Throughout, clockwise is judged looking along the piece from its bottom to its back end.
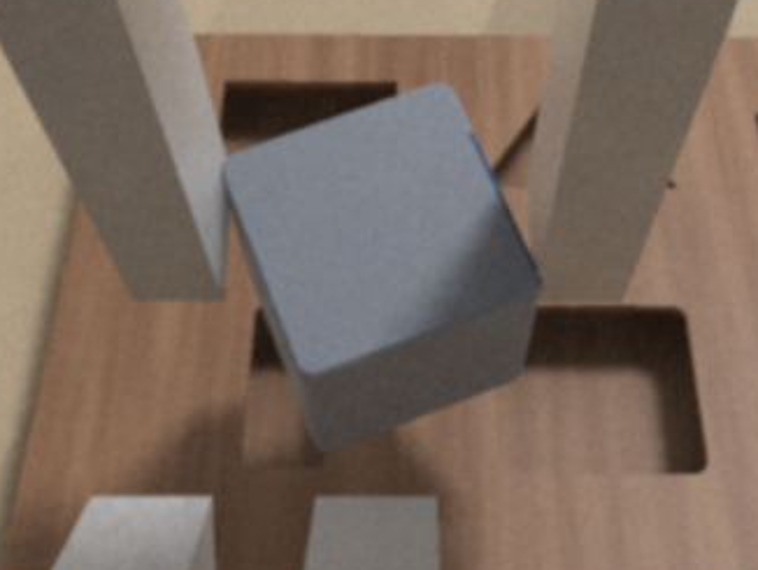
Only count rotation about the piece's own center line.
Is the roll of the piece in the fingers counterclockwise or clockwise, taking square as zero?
clockwise

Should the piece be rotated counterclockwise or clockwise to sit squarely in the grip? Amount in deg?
counterclockwise, 22°
